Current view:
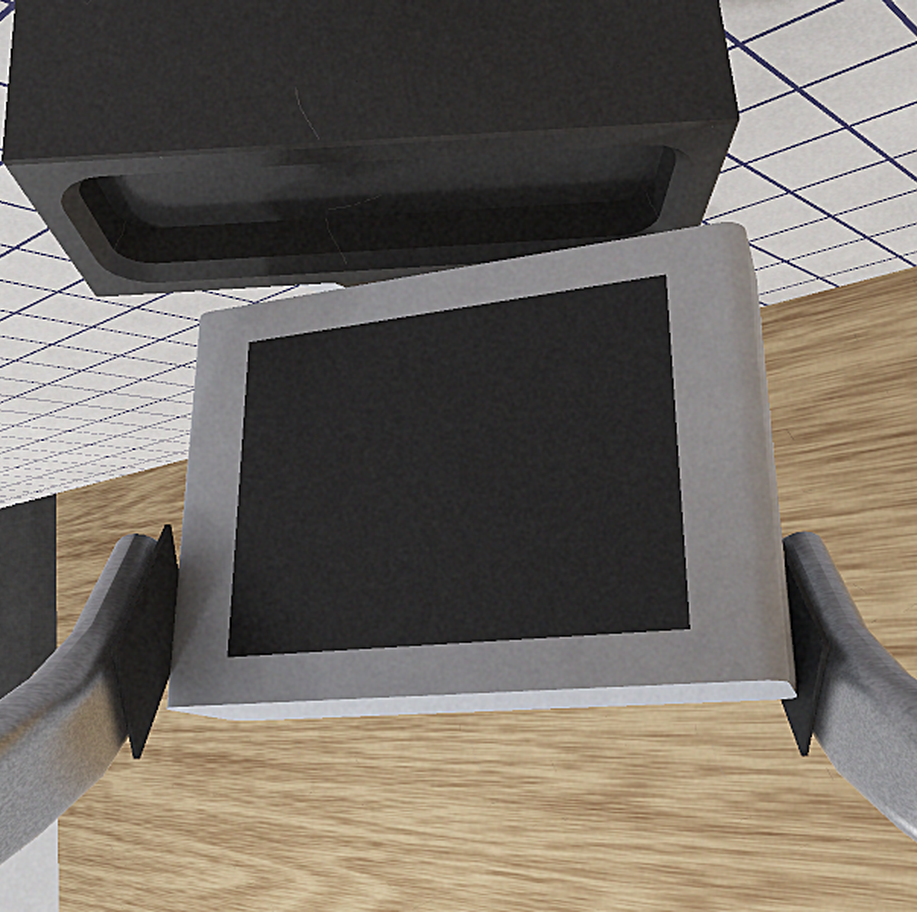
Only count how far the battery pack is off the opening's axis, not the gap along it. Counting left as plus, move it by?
9.6 mm

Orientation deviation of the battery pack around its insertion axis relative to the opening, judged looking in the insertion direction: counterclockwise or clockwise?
counterclockwise

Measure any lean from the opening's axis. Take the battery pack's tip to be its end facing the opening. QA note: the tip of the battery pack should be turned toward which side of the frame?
Left

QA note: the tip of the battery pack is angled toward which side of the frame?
Right

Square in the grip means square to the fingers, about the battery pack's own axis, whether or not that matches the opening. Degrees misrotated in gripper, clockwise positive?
-20°
